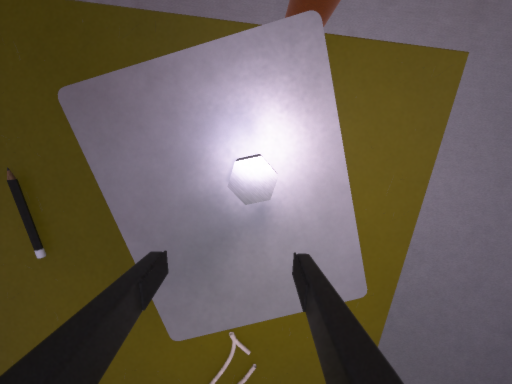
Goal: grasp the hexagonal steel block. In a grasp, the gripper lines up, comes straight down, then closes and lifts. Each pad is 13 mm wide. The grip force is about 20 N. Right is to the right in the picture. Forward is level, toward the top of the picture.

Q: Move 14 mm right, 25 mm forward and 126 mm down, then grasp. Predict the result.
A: It's held firmly, and lifts cleanly.

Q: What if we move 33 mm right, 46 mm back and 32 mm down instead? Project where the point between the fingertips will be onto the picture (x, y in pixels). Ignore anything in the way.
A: [282, 293]

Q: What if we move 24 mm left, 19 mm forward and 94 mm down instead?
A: [214, 187]

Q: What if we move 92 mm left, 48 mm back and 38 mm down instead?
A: [113, 292]

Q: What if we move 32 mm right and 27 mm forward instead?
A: [294, 212]
